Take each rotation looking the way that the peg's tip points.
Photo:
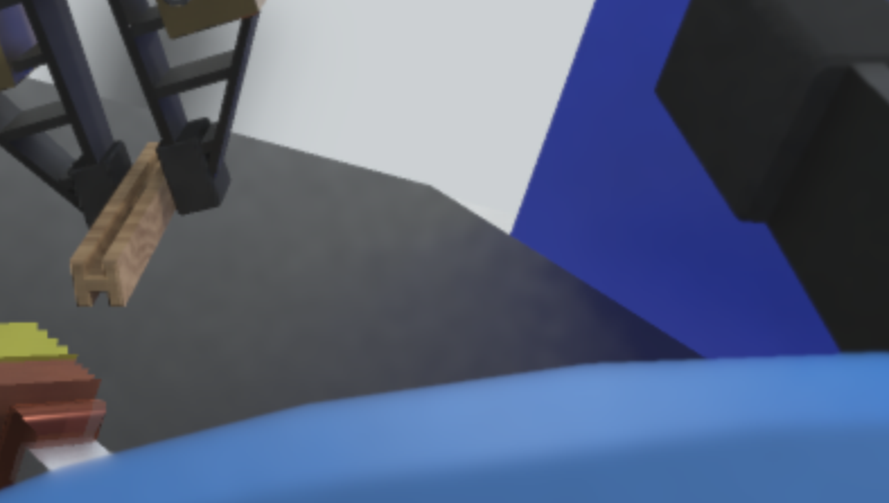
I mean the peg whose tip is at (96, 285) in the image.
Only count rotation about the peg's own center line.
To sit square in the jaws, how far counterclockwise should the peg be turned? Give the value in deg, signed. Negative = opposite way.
-11.9
